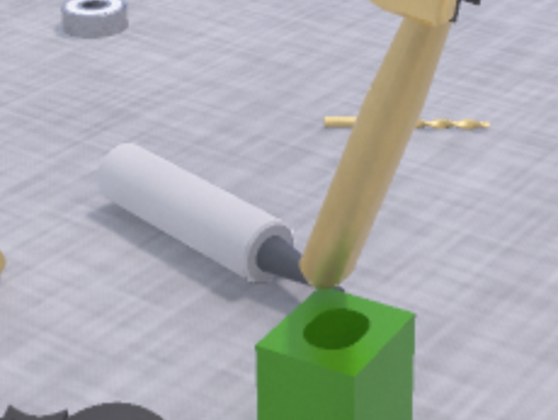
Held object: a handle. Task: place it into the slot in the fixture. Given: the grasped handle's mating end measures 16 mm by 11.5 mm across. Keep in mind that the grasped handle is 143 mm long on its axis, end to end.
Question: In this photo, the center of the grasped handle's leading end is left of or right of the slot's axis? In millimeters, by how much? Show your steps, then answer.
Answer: Leading end at (321, 277), slot at (336, 328)
Gap along the axis ≈ 4.2 mm
Pushed straight in, it lands at (321, 292)
Its miss has a component of 14.7 px left
Scale that way ≈ 4.19 px/mm
Offset = 14.7 / 4.19 = 3.5 mm
Answer: left, 3.5 mm

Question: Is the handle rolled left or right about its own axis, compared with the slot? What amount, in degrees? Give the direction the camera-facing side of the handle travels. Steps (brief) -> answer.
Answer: Across its leading end, its midline runs from (310, 270) to (333, 285)
Matched to the slot, that would run from (310, 270) to (333, 285)
So it's rolled about 0°
Answer: 0 degrees

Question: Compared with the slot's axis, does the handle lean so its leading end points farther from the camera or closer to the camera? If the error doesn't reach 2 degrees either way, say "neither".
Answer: farther

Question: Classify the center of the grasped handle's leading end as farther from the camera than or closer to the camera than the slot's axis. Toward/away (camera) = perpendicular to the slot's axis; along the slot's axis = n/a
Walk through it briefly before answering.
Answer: Leading end at (321, 277), slot at (336, 328)
Gap along the axis ≈ 4.2 mm
Pushed straight in, it lands at (321, 292)
Its miss has a component of 36.1 px farther from the camera
Scale that way ≈ 2.23 px/mm
Offset = 36.1 / 2.23 = 16.2 mm
Answer: farther

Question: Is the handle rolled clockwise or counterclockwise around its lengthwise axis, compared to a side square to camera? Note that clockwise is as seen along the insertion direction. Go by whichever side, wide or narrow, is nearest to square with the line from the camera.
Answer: clockwise

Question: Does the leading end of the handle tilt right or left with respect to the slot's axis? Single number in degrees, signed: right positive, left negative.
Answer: -18

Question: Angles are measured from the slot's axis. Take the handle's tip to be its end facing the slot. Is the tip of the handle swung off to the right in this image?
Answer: No.
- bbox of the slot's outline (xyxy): [302, 308, 370, 349]
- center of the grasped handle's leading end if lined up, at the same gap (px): (336, 313)
